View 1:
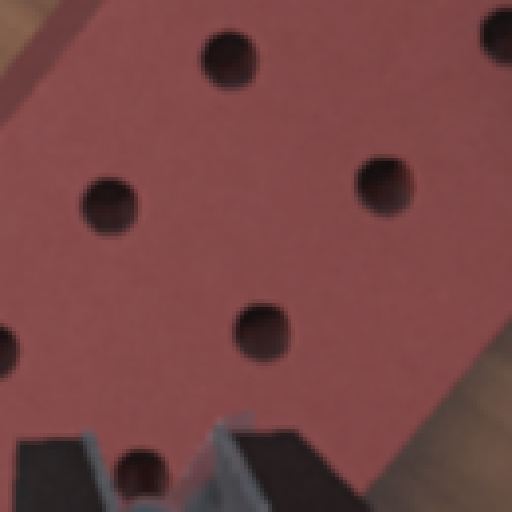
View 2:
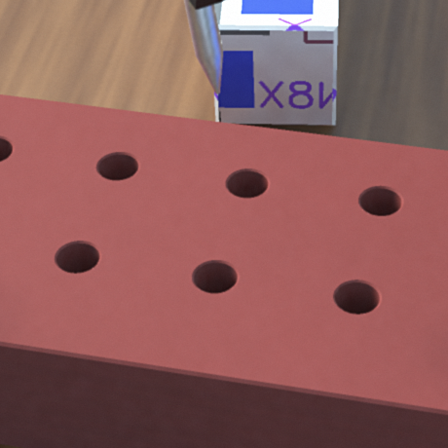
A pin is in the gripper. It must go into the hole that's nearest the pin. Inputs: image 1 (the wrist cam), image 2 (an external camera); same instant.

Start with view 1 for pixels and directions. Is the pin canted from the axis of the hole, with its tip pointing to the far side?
Yes

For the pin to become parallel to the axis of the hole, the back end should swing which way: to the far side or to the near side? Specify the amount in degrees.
Far side, 8°

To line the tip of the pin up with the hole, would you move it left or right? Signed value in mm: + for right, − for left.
4

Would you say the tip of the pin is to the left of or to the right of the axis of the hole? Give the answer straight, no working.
Left
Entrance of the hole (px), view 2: [215, 276]
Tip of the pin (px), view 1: [251, 412]
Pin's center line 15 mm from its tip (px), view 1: [204, 484]

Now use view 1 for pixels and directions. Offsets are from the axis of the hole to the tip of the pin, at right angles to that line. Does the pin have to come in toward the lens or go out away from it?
out

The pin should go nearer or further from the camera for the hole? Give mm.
Further, 6 mm.
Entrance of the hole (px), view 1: [264, 332]
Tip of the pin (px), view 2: [217, 93]
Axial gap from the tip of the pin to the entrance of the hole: 28 mm
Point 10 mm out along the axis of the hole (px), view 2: [212, 225]
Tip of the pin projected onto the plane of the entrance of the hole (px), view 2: [225, 244]

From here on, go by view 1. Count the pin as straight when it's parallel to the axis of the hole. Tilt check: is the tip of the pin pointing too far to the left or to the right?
right
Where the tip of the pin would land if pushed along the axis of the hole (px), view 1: [213, 292]
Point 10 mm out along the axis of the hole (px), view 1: [279, 374]

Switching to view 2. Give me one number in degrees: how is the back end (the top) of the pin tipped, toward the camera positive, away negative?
-21°
